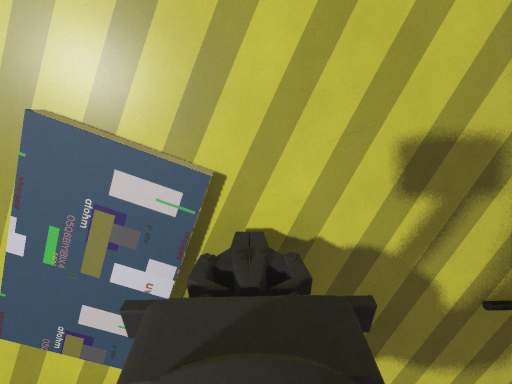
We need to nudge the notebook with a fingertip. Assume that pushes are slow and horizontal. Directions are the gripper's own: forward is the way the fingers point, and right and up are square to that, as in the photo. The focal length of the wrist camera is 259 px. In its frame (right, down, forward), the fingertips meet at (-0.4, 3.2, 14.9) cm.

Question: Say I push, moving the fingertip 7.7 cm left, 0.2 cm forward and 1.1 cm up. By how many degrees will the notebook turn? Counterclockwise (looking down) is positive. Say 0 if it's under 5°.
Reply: 21

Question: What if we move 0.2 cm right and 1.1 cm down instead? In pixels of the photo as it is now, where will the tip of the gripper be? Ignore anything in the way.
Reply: (253, 261)

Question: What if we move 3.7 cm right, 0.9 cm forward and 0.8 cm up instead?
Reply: (311, 225)

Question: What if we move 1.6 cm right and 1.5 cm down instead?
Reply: (276, 266)

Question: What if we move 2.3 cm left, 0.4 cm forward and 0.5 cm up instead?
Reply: (209, 235)

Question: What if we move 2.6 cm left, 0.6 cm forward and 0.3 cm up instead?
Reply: (205, 236)
